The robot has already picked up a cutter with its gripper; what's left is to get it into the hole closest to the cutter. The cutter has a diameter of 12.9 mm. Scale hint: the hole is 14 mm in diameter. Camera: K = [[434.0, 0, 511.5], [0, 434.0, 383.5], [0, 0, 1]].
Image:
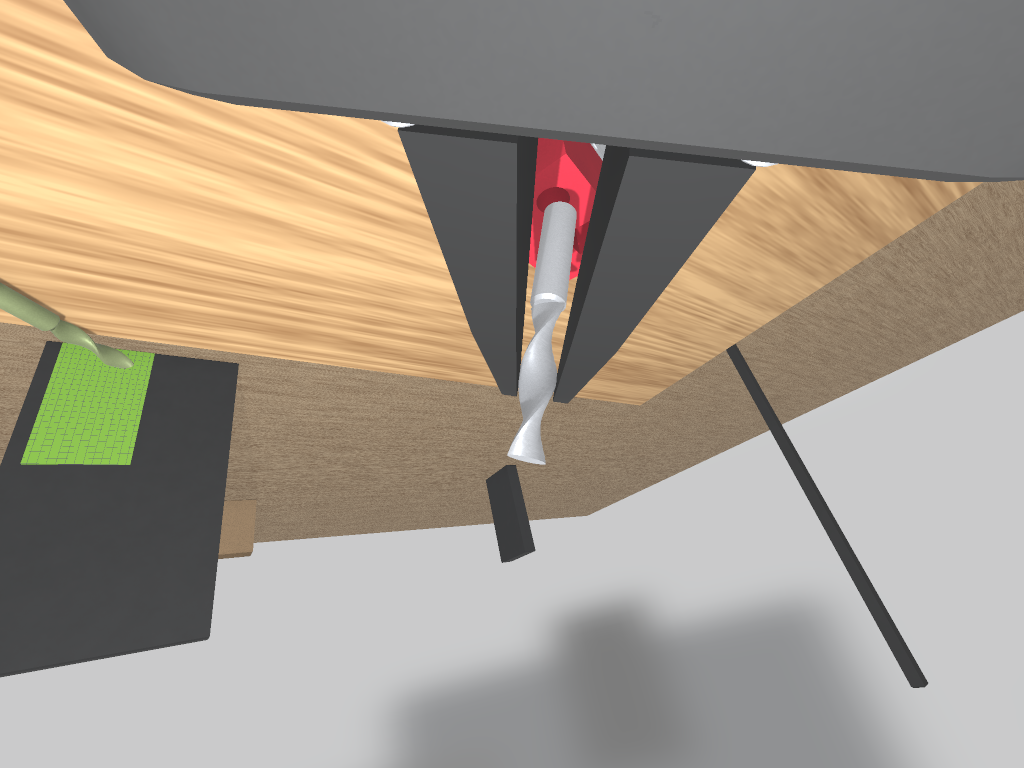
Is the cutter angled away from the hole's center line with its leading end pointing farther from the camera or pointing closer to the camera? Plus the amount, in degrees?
Farther, 3.6 deg

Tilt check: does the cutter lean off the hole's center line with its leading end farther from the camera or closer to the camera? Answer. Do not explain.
Farther

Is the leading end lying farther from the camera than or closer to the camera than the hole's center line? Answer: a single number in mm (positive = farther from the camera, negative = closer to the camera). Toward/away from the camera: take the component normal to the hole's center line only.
-3

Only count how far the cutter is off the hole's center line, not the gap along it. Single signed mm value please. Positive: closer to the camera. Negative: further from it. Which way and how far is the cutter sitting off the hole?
3

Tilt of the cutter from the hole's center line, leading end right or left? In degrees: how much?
Right, 13.4 deg

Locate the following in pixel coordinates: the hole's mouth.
[553, 200]

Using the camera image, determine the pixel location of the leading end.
[560, 212]

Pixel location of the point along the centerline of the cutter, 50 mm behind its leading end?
[546, 317]

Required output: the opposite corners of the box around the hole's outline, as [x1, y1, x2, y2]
[536, 187, 569, 213]

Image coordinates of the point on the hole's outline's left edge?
[536, 204]

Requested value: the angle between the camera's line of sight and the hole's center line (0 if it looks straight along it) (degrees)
44.5 deg

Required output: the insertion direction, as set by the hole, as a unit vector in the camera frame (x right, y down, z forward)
[-0.09, -0.91, 0.40]

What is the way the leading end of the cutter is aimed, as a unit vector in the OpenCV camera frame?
[0.15, -0.90, 0.40]

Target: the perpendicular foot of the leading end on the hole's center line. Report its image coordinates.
[556, 218]

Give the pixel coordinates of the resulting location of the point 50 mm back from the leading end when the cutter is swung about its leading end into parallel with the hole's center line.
[580, 319]

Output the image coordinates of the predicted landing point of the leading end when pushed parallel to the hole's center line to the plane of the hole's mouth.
[557, 193]
